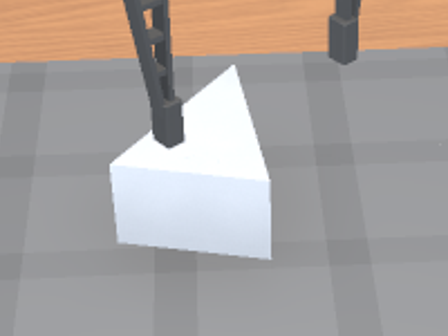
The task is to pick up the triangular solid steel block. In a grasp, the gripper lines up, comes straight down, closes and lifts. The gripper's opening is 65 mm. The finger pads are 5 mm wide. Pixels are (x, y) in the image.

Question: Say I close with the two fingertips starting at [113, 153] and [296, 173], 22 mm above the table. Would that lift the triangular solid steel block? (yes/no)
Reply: yes
